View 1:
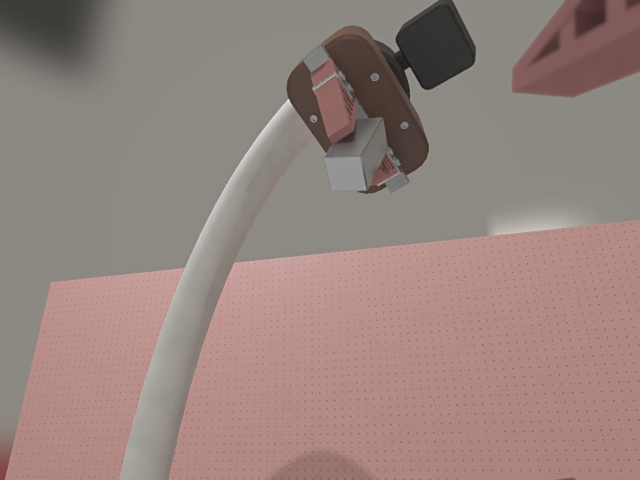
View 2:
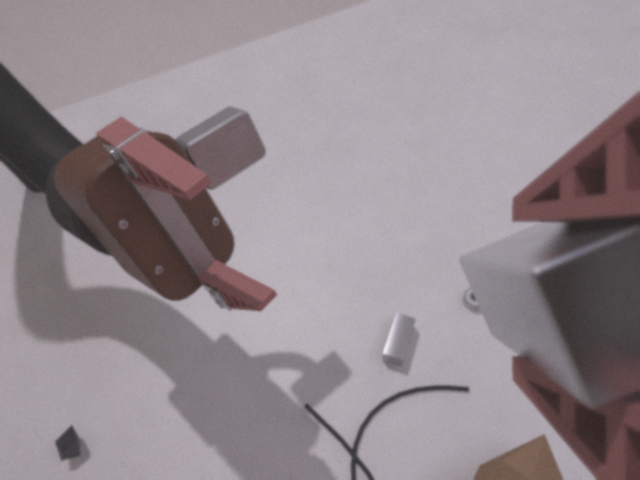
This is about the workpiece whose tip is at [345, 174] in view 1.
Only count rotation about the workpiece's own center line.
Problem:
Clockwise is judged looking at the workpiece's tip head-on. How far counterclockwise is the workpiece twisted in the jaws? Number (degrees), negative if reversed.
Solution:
-23
